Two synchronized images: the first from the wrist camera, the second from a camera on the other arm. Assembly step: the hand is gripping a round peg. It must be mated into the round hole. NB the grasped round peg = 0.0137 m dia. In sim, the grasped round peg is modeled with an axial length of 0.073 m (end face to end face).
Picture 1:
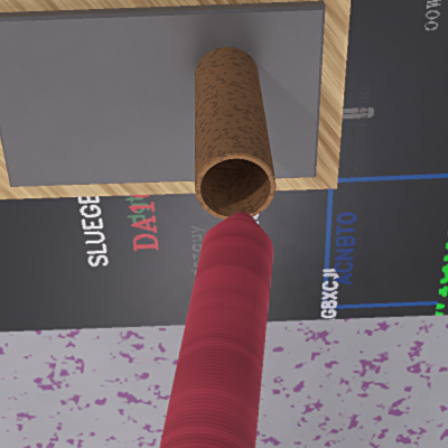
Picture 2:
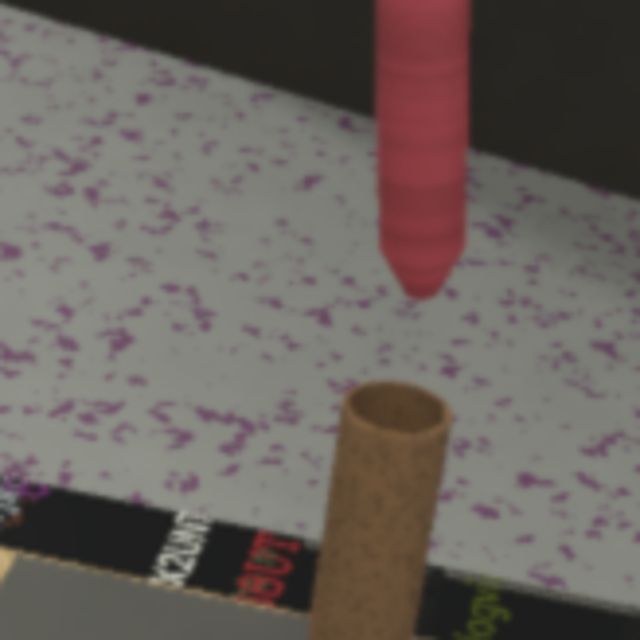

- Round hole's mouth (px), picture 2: (397, 407)
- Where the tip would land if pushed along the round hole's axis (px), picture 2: (404, 395)
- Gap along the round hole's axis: 18.9 mm
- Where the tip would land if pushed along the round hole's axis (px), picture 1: (237, 172)
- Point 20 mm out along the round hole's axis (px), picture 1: (239, 243)
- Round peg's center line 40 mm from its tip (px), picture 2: (422, 46)
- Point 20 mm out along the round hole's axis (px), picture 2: (415, 296)
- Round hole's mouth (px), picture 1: (235, 188)
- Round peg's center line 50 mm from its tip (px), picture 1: (210, 430)
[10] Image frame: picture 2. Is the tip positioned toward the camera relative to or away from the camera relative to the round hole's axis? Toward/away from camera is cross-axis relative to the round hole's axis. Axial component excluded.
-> Away
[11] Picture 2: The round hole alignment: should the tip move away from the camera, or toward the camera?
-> Toward
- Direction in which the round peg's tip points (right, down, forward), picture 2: [0.02, 0.81, 0.58]
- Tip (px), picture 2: (421, 292)
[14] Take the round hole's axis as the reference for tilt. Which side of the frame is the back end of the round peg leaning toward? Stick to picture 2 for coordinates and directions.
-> Left
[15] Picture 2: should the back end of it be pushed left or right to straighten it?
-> right
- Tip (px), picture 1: (241, 222)
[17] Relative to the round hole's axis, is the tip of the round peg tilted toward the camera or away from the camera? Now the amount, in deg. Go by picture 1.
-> Toward, 1°
